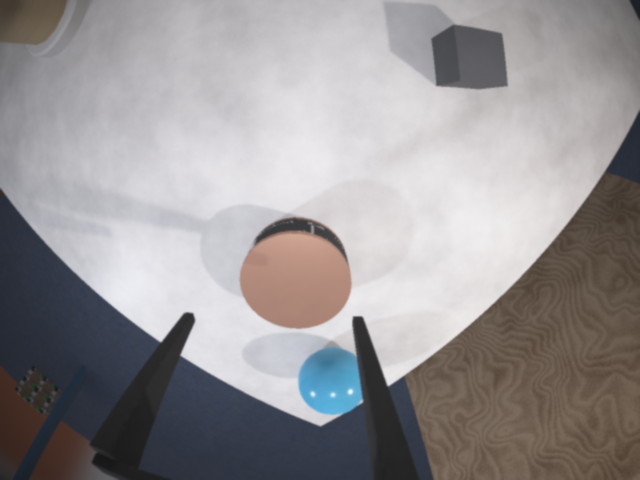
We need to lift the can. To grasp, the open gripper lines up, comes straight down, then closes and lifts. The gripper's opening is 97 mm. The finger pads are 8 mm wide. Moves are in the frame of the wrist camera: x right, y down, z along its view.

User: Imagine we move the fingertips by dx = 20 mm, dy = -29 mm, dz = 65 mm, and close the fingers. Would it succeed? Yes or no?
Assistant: No

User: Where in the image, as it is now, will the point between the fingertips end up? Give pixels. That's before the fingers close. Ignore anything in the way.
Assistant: (308, 262)

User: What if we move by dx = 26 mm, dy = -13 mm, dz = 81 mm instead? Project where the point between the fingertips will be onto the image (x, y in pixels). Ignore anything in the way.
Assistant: (316, 279)

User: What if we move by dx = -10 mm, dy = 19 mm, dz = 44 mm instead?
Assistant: (267, 327)

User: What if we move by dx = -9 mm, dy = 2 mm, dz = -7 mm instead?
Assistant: (253, 326)

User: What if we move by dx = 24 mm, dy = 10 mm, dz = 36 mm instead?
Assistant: (312, 320)

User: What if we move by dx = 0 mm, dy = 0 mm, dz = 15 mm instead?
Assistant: (274, 313)

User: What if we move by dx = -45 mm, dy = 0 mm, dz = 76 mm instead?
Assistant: (234, 294)

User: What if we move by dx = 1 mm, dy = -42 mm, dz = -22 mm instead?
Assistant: (262, 252)

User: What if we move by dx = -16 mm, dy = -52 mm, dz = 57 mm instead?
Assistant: (261, 234)
